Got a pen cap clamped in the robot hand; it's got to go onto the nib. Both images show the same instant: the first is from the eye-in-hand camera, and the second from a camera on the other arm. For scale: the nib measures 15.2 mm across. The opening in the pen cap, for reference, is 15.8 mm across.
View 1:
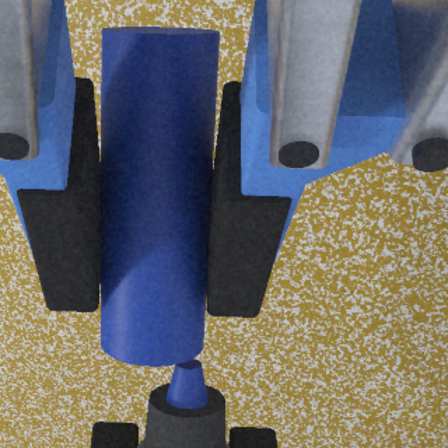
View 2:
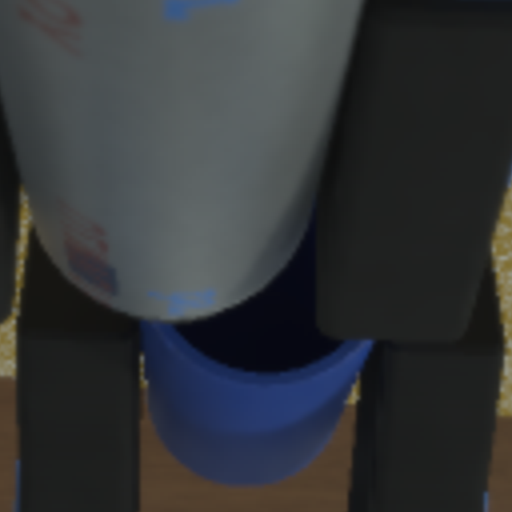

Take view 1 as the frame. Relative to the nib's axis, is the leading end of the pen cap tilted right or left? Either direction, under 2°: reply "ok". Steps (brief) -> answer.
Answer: Leading end at [151, 344]
50 mm back along its center line: [160, 45]
If it were straight, that would be at [160, 45]
The difference has a component of 0.6 px left
At about 6.55 px/mm, that's 0.6 / 6.55 = 0.1 mm
Its back end leans asin(0.1 / 50) = 0° that way
So: ok
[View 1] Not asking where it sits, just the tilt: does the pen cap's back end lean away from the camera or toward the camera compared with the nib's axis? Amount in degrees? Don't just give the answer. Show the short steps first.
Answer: If it were straight, the pen cap would be seen about 66° from end-on
It's seen about 66° from end-on
Its back end leans 66 - 66 = 0°
So: 0°
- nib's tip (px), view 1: [188, 363]
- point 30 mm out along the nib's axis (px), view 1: [196, 197]
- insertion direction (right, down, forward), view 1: [-0.02, 0.93, 0.37]
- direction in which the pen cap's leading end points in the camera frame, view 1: [-0.02, 0.93, 0.37]
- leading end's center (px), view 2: [265, 261]
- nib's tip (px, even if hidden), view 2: [170, 245]
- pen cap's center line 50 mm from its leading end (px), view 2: [245, 384]
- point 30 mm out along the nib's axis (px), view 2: [171, 331]
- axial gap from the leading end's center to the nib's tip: 3.4 mm
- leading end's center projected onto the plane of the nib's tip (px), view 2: [267, 250]
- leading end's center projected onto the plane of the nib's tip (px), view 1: [151, 362]
